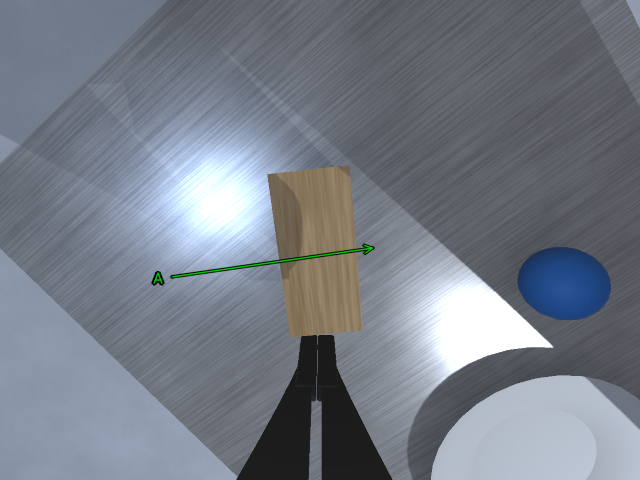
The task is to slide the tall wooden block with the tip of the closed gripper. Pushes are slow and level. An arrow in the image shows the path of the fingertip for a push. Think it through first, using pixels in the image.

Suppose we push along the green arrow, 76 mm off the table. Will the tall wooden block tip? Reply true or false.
Center of mass: [318, 232]
Path: [171, 276] to [372, 248]
The push is 76 mm up, and the edge of the base is 12 mm past the center of mass.
Tipping takes table friction over about 0.2, and most tables have more.
Answer: true
